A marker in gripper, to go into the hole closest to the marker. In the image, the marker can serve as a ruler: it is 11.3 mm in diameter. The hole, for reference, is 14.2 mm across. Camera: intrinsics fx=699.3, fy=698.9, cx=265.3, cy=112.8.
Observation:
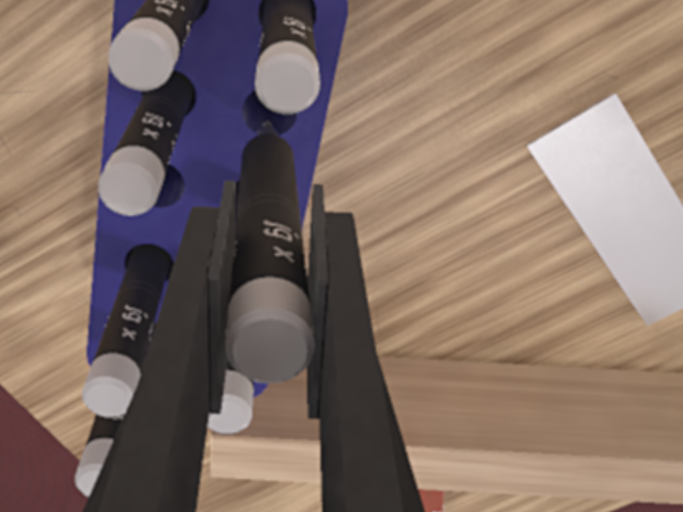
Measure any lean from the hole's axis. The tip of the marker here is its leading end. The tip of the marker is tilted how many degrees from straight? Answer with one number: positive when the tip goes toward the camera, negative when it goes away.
-5°
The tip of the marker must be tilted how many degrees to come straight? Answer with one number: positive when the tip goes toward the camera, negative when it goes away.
+5°
